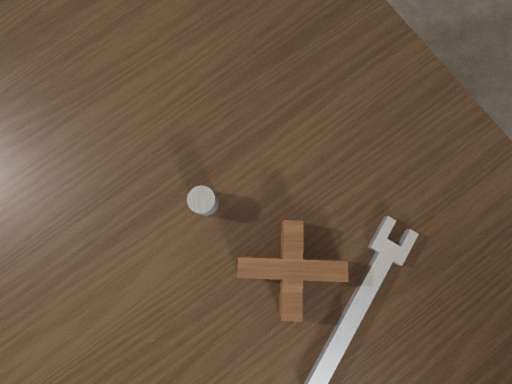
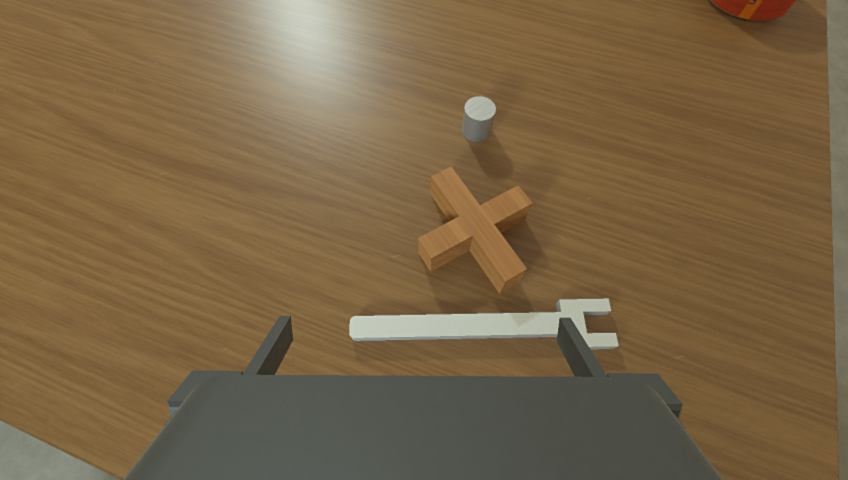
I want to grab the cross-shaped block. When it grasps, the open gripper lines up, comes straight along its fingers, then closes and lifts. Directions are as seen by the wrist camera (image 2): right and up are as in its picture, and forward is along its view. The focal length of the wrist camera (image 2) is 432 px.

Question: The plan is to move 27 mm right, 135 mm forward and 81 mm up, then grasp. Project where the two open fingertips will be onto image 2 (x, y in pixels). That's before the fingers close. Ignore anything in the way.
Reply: (391, 169) and (536, 169)

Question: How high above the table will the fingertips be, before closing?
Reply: 47 mm

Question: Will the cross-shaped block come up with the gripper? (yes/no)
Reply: no

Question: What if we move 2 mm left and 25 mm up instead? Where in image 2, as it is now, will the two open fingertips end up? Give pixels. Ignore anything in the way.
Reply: (285, 259) and (551, 260)

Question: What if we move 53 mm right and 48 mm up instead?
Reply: (434, 197) and (699, 199)

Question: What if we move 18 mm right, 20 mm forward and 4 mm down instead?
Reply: (350, 325) and (586, 327)
